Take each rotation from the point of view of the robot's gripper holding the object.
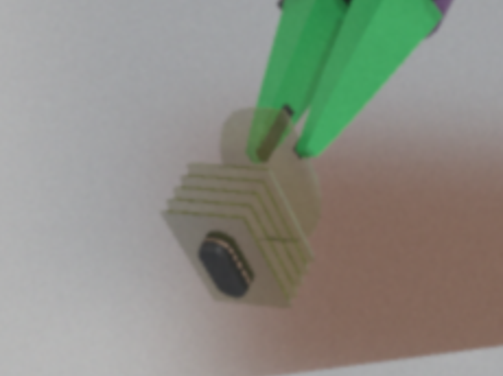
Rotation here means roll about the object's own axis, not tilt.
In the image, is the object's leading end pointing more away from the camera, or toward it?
toward

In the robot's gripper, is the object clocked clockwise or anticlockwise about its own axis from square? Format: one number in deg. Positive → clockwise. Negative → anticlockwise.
-17
